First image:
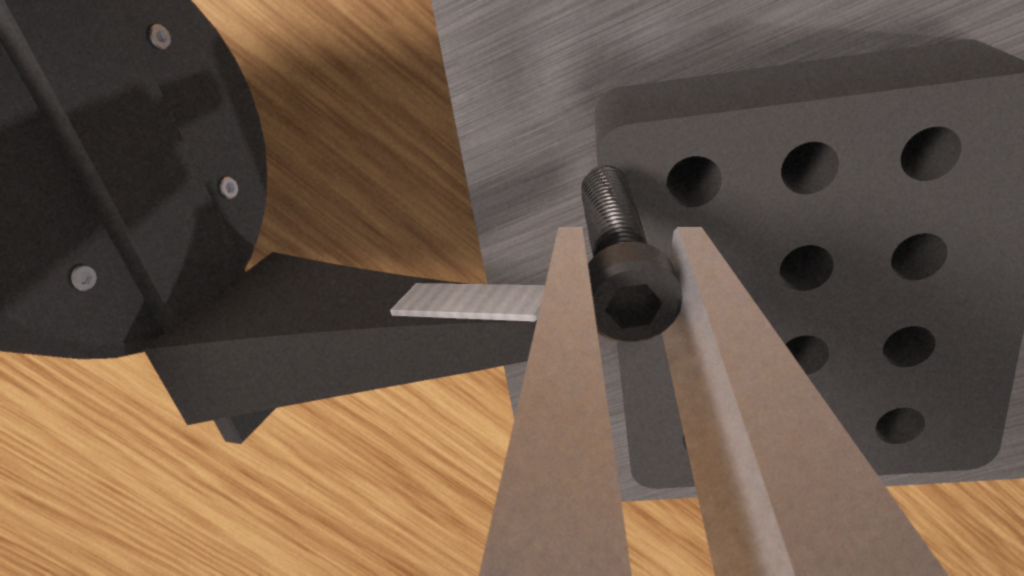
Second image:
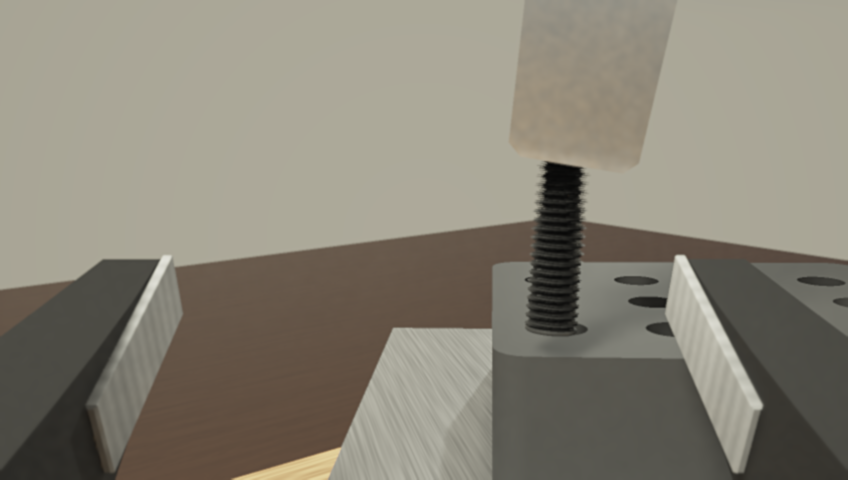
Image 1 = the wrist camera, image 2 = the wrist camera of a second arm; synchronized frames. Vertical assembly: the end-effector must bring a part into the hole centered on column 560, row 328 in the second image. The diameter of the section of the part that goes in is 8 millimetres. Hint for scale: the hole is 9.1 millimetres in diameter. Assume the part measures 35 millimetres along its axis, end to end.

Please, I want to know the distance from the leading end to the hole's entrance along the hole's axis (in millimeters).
3.7 mm

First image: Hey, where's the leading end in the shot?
[604, 186]

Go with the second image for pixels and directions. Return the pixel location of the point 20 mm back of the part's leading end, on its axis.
[561, 196]

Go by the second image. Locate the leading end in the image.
[550, 331]

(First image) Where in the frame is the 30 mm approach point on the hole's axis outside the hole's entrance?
[724, 265]

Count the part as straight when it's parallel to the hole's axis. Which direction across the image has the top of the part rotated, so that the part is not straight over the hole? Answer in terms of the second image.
Right

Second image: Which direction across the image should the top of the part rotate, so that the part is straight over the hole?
Left

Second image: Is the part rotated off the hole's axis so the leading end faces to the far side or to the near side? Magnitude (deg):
near side, 4 degrees

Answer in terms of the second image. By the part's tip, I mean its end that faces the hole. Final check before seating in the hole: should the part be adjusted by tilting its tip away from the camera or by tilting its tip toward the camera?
It should be adjusted by tilting its tip 4° away from the camera.

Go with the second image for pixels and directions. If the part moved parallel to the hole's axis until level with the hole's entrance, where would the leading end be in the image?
[550, 355]

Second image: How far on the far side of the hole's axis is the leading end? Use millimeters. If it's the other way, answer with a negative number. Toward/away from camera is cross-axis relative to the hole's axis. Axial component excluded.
-14.9

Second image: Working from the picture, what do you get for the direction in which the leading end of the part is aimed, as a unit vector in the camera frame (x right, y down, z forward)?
[-0.06, 0.99, 0.11]

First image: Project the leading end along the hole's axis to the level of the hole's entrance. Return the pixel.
[603, 178]

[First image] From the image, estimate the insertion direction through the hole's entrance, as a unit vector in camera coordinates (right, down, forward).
[0.08, -0.49, 0.87]

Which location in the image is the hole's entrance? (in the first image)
[693, 182]

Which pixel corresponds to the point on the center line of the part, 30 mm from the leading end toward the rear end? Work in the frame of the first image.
[628, 284]

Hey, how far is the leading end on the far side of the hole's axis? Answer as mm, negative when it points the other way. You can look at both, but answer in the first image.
-4.5

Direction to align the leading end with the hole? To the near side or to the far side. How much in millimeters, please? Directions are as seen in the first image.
far side, 4.5 mm
